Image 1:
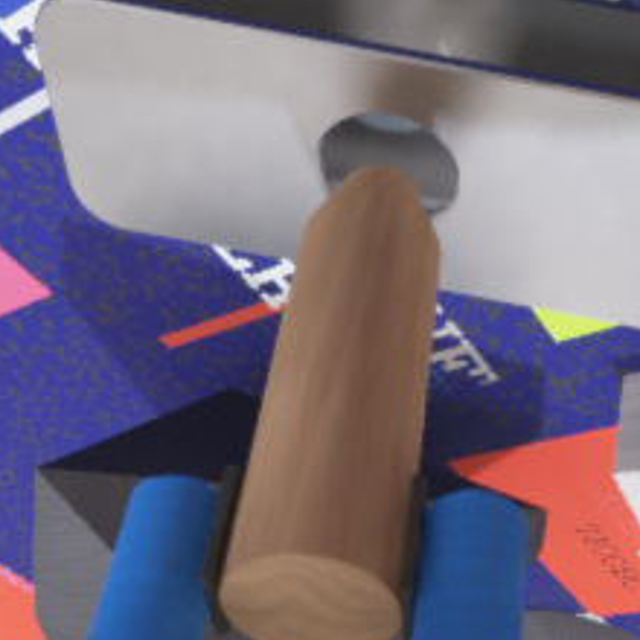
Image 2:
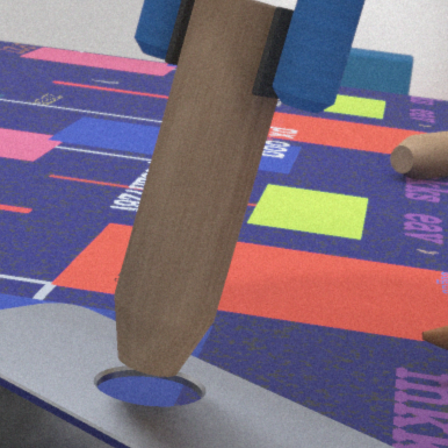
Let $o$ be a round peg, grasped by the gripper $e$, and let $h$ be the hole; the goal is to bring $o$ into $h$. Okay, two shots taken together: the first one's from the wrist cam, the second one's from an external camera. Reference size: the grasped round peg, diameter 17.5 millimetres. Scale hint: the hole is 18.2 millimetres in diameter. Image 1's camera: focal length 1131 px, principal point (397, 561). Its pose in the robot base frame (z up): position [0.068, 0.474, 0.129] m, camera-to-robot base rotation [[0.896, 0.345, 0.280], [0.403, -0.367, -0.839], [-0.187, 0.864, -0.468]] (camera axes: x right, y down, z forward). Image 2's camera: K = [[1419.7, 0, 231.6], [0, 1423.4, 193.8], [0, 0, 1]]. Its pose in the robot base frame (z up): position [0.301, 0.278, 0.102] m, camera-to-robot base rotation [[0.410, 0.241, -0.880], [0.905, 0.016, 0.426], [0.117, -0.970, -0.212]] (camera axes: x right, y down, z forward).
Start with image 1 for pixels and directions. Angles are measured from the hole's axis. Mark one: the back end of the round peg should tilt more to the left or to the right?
left

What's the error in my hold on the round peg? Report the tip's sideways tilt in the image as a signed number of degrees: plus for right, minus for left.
-3°

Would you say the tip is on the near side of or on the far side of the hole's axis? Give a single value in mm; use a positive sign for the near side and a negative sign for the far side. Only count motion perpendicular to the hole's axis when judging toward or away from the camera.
-0.9

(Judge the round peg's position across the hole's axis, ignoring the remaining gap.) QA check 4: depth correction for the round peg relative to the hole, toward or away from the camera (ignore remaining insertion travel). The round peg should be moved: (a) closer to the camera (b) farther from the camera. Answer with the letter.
a

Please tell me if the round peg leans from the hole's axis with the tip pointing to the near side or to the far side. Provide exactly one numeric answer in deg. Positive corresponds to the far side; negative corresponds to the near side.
9

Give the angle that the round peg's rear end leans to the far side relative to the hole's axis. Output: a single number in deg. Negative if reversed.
-9
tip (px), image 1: (379, 200)
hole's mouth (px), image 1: (386, 174)
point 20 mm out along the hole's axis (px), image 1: (355, 290)
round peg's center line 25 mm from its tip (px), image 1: (357, 333)
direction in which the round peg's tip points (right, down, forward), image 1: [0.09, -0.80, 0.59]
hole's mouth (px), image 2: (150, 385)
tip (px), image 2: (147, 364)
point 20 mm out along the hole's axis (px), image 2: (162, 272)
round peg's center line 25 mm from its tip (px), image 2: (187, 225)
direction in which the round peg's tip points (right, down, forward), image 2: [-0.27, 0.95, 0.16]
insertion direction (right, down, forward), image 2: [-0.12, 0.97, 0.21]
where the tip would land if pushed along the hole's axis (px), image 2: (145, 385)
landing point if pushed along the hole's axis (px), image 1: (385, 179)

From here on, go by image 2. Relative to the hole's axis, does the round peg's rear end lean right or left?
right
